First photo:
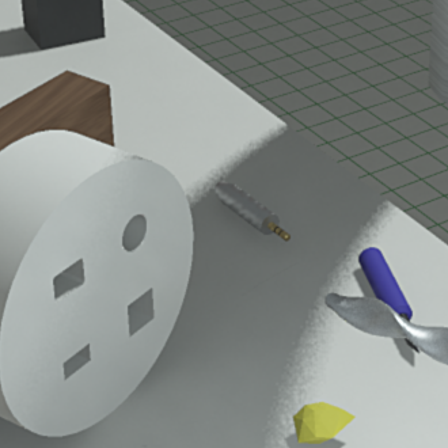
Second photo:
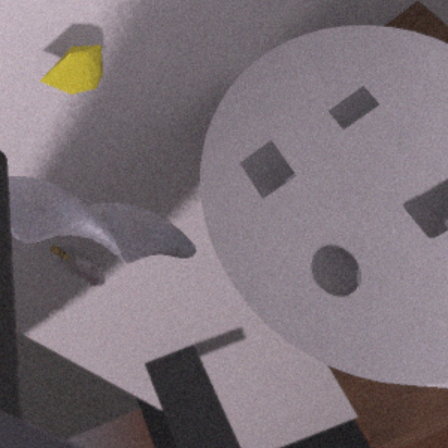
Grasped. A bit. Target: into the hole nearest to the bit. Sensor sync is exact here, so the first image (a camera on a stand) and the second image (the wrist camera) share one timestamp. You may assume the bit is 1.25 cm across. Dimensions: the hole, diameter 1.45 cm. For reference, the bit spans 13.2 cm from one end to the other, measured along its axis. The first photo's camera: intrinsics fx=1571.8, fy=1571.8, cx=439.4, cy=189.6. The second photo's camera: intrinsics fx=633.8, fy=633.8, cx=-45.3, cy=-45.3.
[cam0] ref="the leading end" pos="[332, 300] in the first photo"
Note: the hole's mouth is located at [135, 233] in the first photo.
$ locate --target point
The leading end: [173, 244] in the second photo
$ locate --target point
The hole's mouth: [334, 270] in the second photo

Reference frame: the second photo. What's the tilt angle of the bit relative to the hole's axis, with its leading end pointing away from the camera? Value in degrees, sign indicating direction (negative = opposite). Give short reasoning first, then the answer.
If it were straight, the bit would be seen about 35° from end-on
It's seen about 35° from end-on
Its tail end leans 35 - 35 = 0°
Final answer: 0
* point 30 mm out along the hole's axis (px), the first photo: [199, 258]
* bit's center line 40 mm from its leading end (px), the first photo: [431, 339]
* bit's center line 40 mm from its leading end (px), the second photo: [57, 216]
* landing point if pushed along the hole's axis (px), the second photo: [344, 284]
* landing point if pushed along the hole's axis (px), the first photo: [134, 223]
